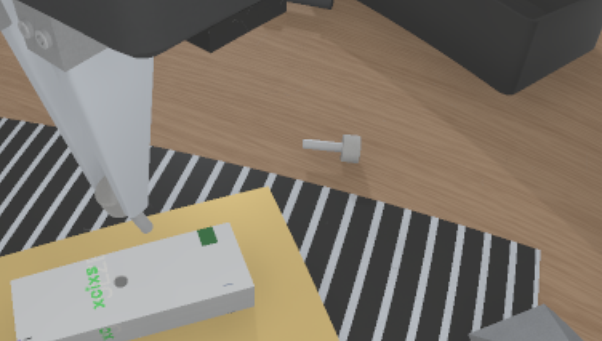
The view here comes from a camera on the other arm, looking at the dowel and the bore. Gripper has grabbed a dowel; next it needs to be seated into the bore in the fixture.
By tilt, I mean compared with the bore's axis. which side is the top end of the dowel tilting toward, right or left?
left
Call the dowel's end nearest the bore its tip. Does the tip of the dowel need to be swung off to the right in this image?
No.
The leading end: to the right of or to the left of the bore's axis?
right
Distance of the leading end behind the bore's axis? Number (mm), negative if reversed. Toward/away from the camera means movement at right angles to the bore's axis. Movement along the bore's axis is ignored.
3.0
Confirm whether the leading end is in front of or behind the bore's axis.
behind
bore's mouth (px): [120, 281]
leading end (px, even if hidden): [147, 228]
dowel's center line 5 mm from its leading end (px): [142, 222]
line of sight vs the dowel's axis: 38.5°
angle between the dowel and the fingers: 17.5°
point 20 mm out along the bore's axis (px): [111, 252]
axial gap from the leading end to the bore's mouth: 24.9 mm
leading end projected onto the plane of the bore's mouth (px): [156, 265]
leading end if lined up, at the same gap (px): [108, 245]
